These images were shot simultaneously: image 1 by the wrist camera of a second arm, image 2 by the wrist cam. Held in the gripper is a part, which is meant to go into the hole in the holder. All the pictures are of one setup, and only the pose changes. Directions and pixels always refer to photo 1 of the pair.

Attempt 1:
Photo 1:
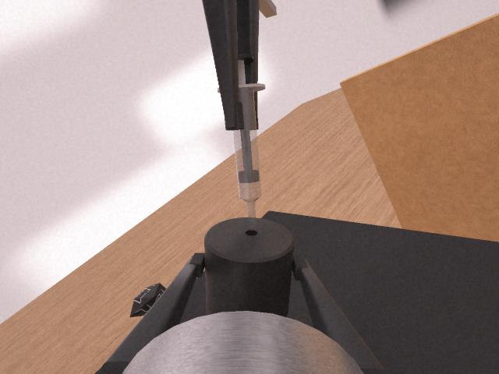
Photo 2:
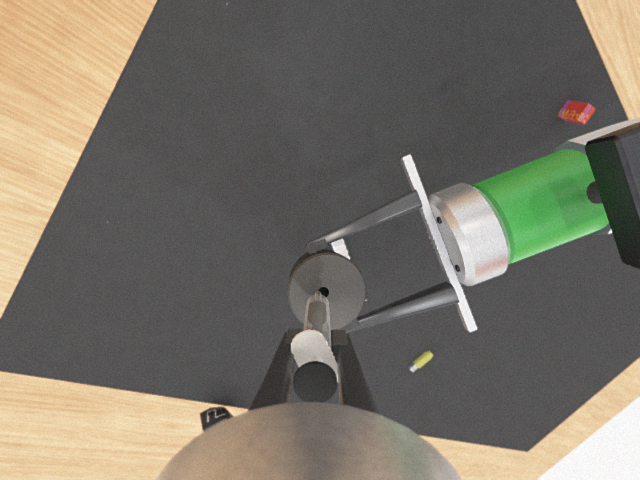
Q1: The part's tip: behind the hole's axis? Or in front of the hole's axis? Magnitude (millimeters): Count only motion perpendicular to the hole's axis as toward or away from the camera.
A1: 4 mm behind

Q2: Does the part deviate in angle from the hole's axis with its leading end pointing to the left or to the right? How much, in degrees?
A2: 7 degrees right

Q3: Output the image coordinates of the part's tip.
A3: [253, 226]

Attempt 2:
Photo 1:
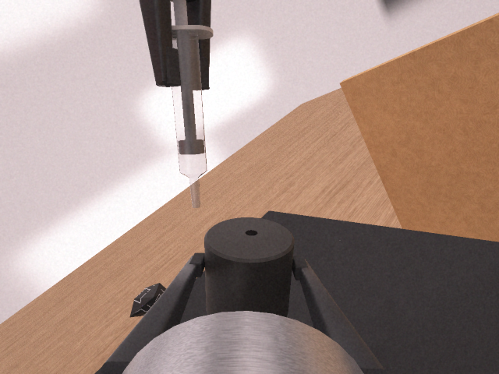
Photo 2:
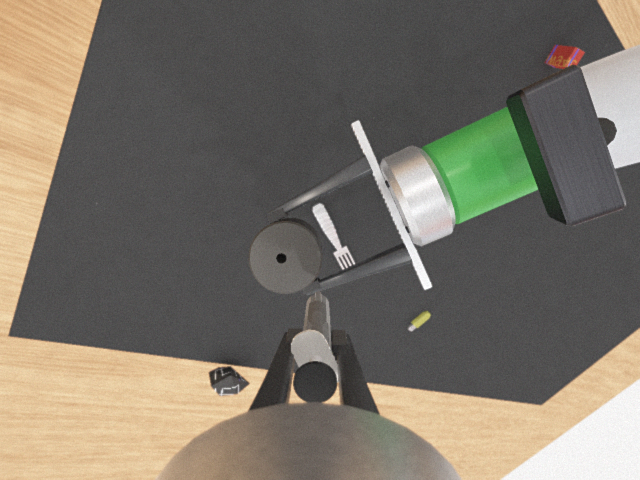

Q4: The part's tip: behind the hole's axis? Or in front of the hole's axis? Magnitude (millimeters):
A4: 12 mm in front

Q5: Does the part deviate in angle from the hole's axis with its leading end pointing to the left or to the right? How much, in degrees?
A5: 3 degrees right

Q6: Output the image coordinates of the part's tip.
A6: [196, 206]

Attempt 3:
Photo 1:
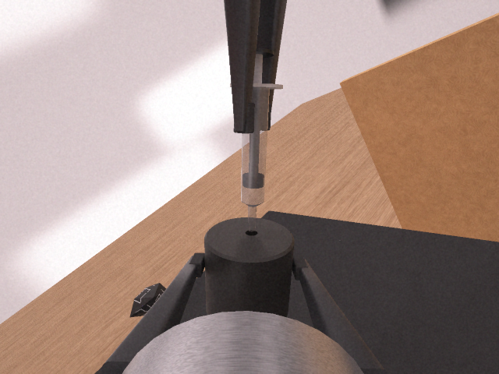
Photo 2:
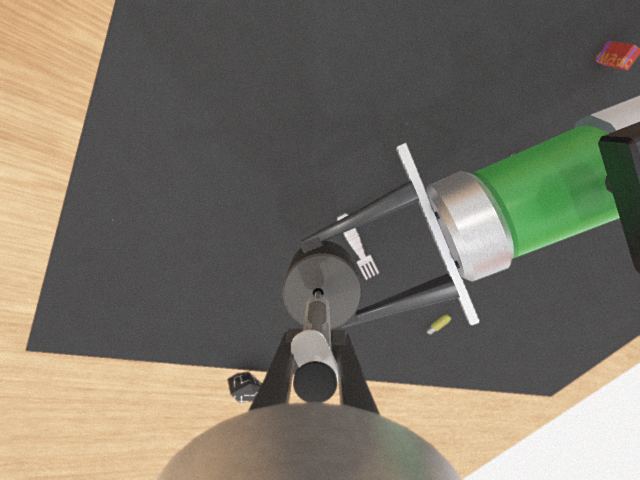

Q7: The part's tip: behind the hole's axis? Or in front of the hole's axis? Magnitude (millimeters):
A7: 0 mm

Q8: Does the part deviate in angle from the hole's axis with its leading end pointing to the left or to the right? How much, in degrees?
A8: 0 degrees

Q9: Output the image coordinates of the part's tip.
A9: [251, 230]

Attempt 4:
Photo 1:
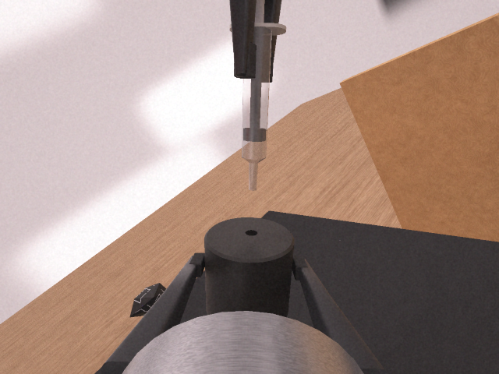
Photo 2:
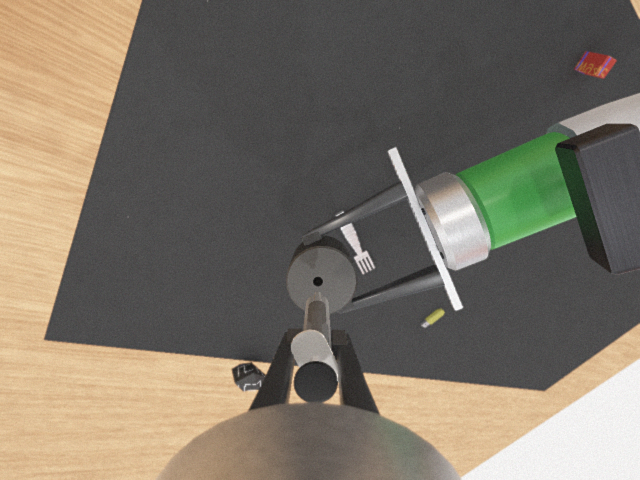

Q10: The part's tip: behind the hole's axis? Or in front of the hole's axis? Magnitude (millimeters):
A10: 0 mm

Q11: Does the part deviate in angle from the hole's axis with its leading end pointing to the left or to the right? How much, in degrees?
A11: 0 degrees

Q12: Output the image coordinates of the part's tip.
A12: [252, 189]
